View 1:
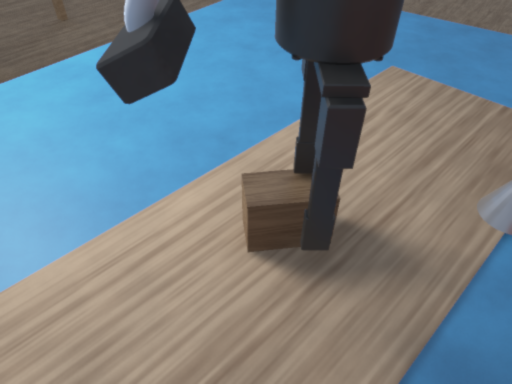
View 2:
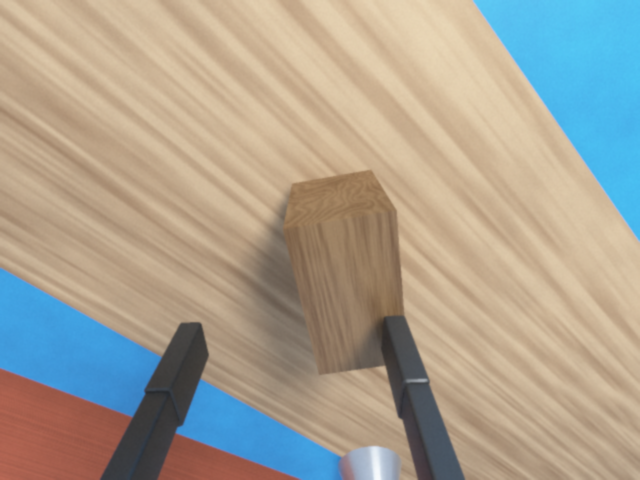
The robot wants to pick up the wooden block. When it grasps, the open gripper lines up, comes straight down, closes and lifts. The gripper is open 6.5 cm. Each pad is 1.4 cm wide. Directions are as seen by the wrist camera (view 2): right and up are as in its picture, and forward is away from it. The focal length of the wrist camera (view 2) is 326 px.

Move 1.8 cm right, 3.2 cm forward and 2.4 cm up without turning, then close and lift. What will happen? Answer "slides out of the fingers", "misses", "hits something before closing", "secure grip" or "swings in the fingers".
secure grip

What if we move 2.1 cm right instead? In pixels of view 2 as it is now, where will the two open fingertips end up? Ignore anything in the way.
(263, 339) and (439, 333)

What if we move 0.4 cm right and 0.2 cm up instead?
(217, 332) and (393, 327)

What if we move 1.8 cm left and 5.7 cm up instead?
(156, 184) and (332, 178)

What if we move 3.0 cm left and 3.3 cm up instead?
(123, 248) and (300, 243)

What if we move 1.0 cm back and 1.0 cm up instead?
(195, 317) and (387, 311)
